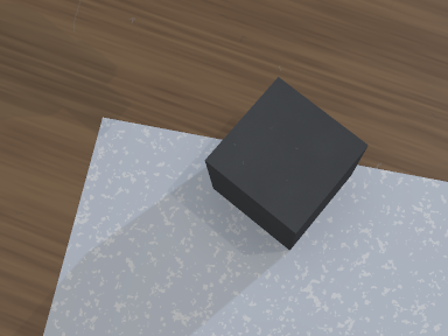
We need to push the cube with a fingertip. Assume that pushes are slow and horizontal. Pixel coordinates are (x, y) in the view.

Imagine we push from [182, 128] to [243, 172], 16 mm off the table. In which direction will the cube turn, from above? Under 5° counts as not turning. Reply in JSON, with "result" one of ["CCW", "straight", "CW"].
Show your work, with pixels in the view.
In the view, it goes mostly right.
The center of mass is at [284, 168]. Projected to the push's height, it's at [283, 175].
The push's line passes below the center of mass.
Pushing right, below the center of mass, turns it counterclockwise.
Answer: {"result": "CCW"}
